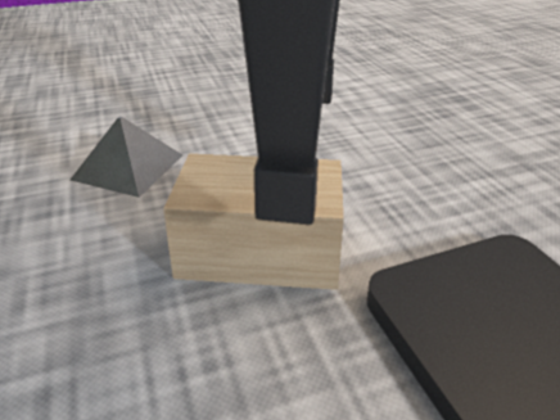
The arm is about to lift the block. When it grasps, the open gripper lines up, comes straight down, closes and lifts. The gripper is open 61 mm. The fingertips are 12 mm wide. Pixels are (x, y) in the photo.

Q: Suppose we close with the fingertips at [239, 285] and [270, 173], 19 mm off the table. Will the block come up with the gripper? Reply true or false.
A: true
